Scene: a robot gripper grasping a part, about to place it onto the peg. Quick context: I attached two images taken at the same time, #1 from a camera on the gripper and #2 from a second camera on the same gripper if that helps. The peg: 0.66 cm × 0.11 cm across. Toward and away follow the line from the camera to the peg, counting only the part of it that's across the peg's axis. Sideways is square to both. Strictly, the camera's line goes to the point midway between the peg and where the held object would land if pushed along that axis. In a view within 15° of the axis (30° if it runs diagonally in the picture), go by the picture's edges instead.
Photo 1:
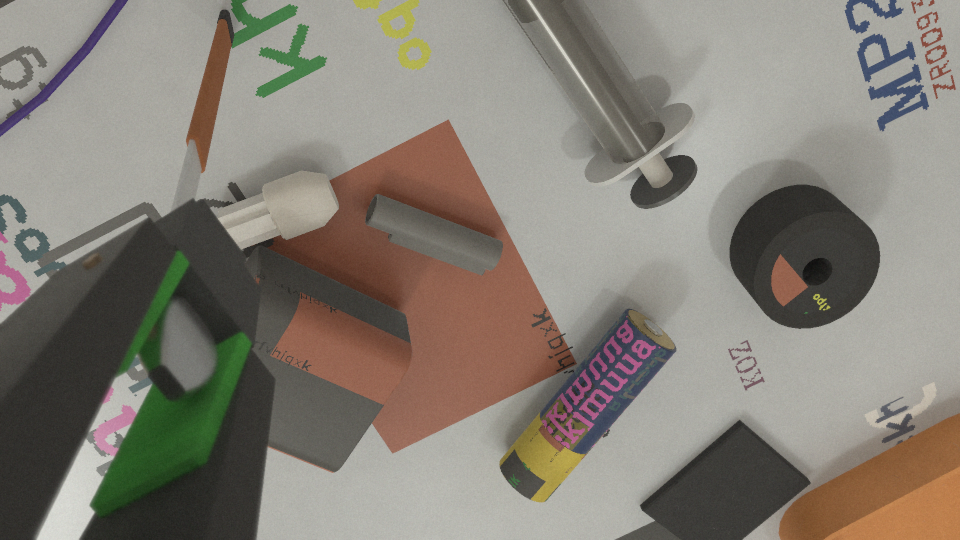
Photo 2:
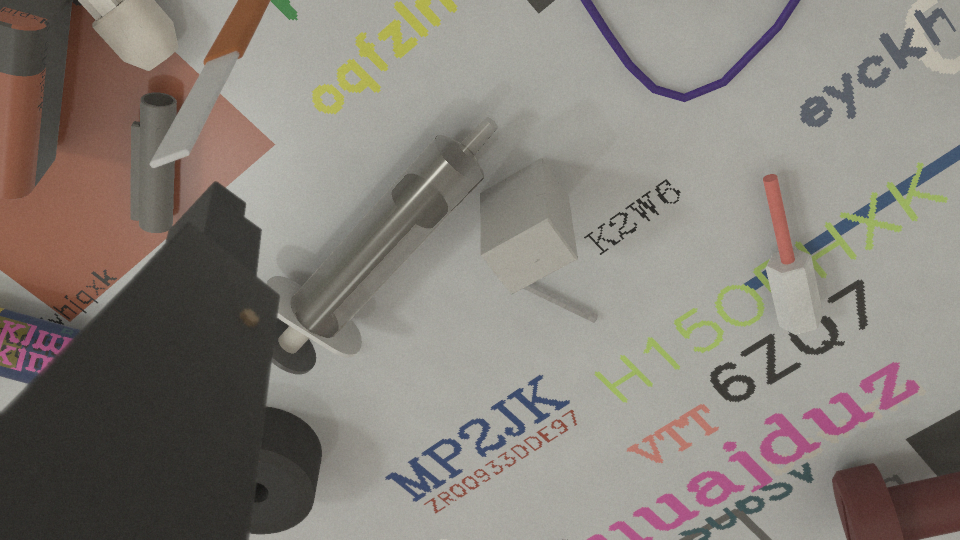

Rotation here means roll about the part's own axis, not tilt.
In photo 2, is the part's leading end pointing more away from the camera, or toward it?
Away
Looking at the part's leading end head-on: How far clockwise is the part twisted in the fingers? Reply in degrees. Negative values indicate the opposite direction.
0
